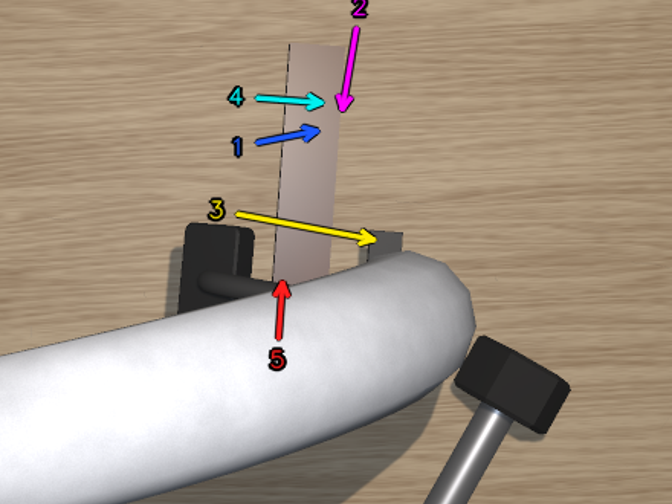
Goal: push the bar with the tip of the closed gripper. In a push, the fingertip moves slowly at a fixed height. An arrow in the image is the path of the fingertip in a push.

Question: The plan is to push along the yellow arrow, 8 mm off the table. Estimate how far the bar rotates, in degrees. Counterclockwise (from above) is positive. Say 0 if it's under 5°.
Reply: 38
